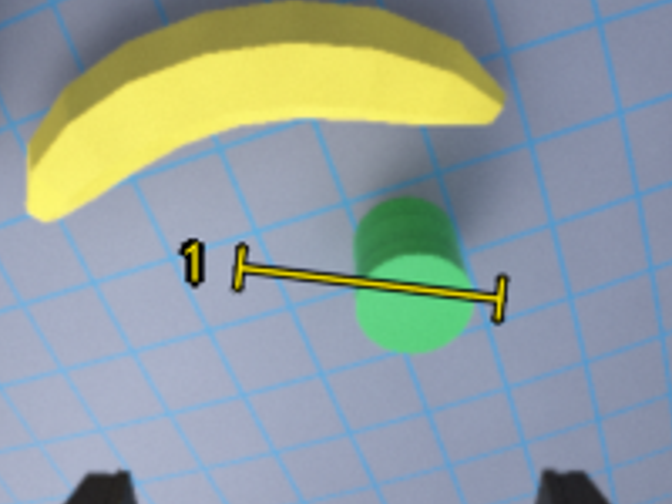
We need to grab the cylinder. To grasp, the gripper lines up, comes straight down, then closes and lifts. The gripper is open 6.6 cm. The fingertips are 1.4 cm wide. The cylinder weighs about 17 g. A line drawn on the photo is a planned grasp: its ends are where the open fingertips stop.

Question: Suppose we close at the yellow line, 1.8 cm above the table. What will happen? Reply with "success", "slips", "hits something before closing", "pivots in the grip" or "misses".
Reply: success
